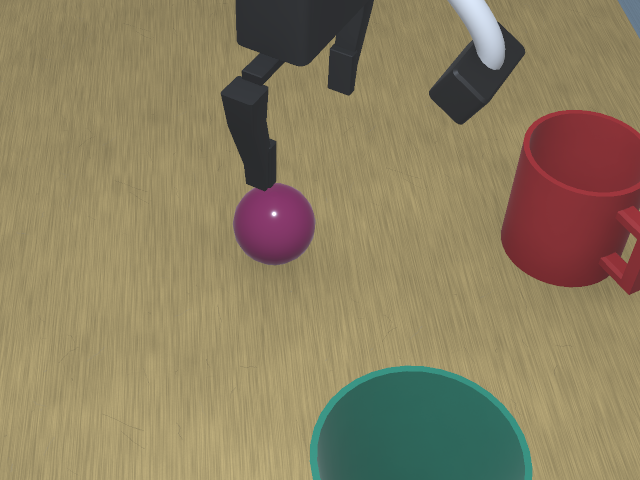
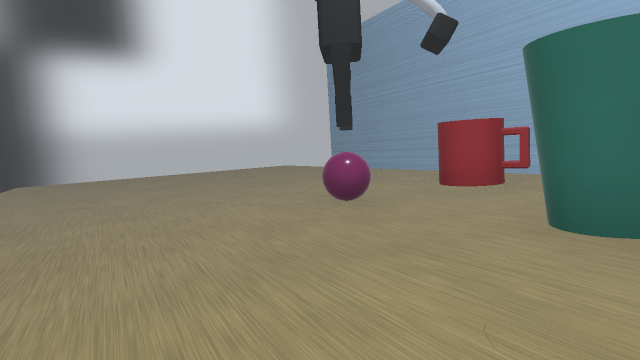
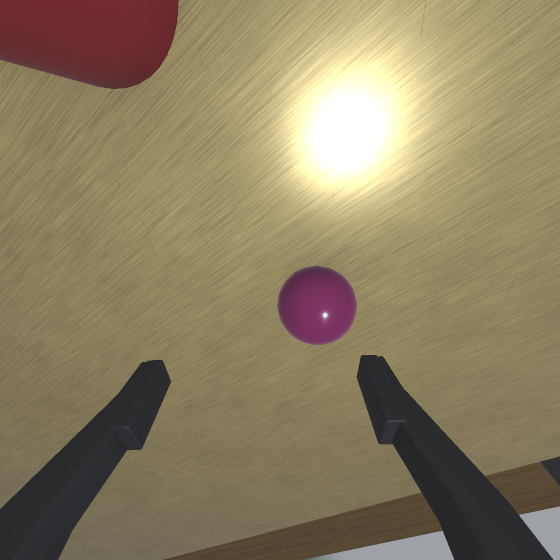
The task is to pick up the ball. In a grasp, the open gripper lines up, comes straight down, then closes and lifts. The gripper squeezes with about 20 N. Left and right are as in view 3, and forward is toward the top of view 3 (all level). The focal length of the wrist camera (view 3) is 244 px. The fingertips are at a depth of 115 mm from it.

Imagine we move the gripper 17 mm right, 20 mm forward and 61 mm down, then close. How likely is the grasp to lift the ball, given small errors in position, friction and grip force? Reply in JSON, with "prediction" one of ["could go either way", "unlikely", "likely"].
{"prediction": "unlikely"}

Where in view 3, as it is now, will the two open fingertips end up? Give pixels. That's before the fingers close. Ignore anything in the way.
(223, 271) and (362, 268)

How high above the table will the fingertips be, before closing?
15 mm
